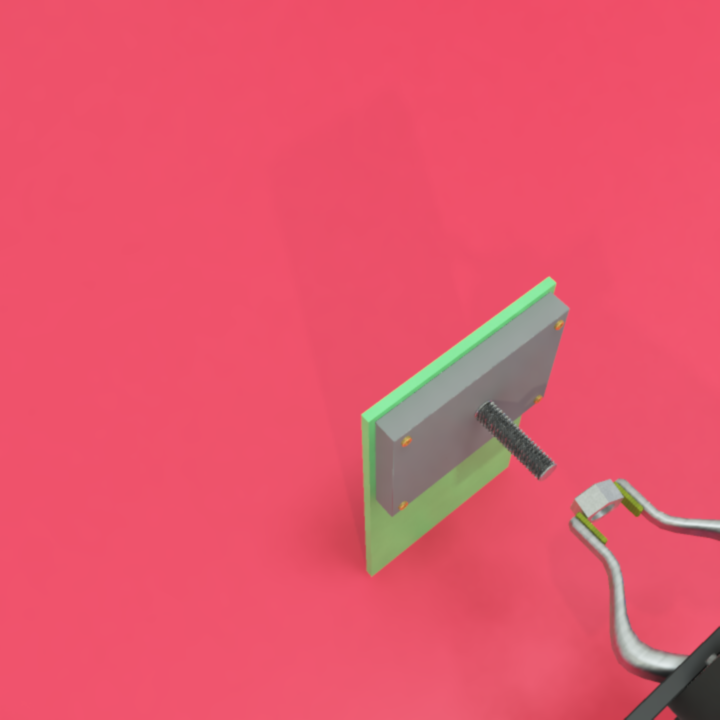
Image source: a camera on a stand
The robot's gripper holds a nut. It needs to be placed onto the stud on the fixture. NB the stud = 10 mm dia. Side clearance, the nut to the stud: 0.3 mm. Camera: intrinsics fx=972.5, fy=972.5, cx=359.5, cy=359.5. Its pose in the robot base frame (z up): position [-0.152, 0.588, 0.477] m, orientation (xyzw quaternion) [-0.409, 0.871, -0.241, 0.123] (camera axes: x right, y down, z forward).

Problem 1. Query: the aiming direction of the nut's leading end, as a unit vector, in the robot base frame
[0.98, -0.18, 0.03]
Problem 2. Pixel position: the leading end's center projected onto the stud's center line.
[582, 506]
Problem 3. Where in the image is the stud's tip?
[548, 473]
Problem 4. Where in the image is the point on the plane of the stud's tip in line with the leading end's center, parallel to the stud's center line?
[555, 459]
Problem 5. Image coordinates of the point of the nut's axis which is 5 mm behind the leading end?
[597, 504]
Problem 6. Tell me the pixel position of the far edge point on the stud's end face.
[550, 475]
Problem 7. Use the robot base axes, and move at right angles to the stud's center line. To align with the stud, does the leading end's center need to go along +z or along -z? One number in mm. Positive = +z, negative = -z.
-10
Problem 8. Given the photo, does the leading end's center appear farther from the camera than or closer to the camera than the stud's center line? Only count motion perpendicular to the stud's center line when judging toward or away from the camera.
Closer
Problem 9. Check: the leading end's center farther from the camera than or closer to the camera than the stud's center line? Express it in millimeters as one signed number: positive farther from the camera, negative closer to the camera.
-9
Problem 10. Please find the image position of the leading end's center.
[589, 493]
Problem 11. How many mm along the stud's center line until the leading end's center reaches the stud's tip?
18 mm
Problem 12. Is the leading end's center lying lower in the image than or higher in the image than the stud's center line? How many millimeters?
5 mm higher
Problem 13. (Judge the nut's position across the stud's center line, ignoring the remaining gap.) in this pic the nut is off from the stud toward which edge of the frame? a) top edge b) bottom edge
a
